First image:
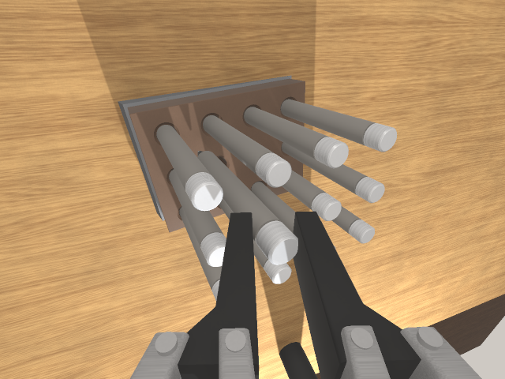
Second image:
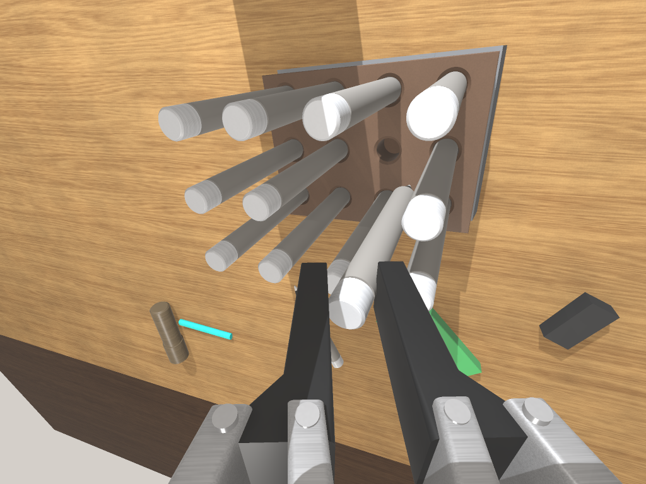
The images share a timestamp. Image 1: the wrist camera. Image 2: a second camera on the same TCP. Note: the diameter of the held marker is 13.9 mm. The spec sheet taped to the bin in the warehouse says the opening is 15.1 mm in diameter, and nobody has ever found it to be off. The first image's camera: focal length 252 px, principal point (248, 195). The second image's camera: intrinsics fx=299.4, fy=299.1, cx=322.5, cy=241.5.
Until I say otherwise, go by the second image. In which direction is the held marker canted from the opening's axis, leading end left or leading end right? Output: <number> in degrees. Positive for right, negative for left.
0

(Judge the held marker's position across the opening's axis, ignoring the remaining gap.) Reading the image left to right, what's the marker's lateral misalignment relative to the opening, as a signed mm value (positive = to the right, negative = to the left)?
+18.1 mm

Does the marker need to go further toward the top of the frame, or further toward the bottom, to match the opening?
Further toward the top

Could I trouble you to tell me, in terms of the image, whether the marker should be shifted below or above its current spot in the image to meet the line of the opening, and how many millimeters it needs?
Above, 18.3 mm
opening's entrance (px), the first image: (219, 166)
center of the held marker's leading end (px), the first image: (198, 151)
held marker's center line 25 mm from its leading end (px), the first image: (208, 163)
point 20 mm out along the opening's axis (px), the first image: (227, 175)
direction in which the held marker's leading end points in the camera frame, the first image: [-0.43, -0.45, 0.78]
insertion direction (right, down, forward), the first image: [-0.43, -0.45, 0.78]
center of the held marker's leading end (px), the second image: (409, 185)
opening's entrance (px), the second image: (387, 150)
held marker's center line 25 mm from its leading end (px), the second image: (401, 200)
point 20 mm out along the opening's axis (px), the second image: (379, 159)
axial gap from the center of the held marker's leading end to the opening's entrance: 7.9 mm
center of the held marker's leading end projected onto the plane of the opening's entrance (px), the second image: (411, 181)
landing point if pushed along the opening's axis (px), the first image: (195, 148)
